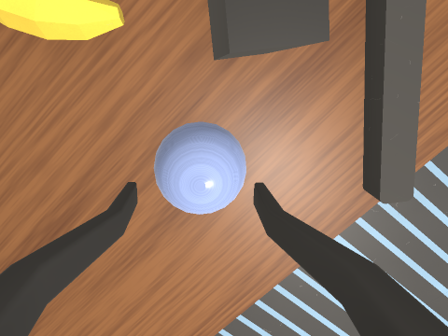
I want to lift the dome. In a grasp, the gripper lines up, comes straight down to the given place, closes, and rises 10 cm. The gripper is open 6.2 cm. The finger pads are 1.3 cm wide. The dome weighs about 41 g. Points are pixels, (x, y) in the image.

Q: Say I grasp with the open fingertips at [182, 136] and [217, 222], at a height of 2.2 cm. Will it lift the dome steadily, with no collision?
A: No.
